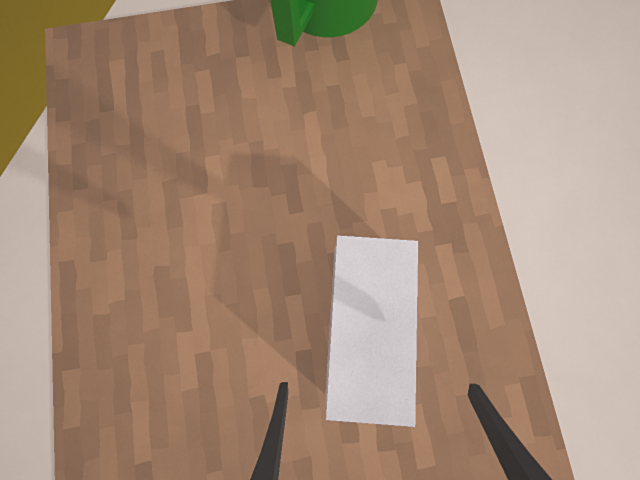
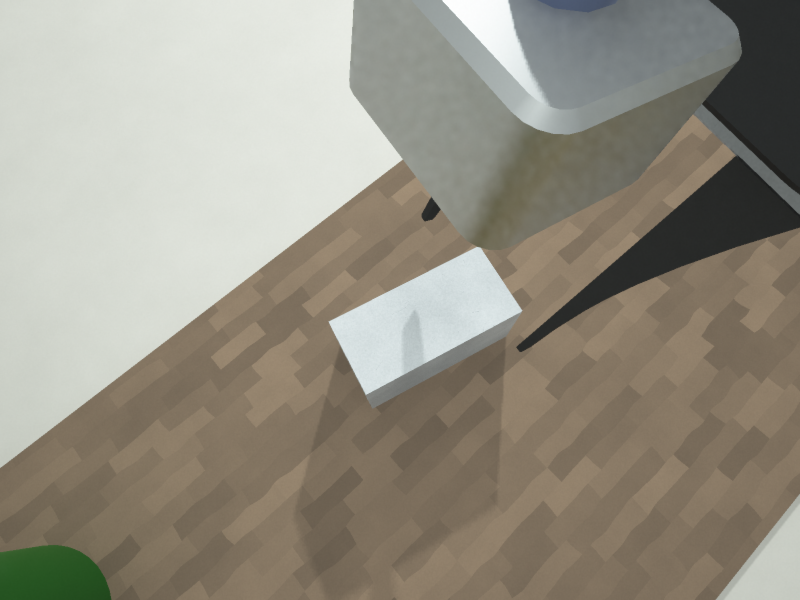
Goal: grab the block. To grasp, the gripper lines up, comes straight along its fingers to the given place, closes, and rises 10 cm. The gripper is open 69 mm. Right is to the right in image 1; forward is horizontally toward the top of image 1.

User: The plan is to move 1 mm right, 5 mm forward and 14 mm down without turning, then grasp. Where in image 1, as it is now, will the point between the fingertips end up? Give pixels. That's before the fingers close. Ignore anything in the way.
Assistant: (373, 366)

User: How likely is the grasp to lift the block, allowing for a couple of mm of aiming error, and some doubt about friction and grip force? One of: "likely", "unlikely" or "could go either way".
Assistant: unlikely

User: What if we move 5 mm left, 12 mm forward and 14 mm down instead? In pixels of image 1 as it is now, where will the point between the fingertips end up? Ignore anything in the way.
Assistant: (361, 350)

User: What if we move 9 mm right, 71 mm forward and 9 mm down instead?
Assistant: (389, 214)
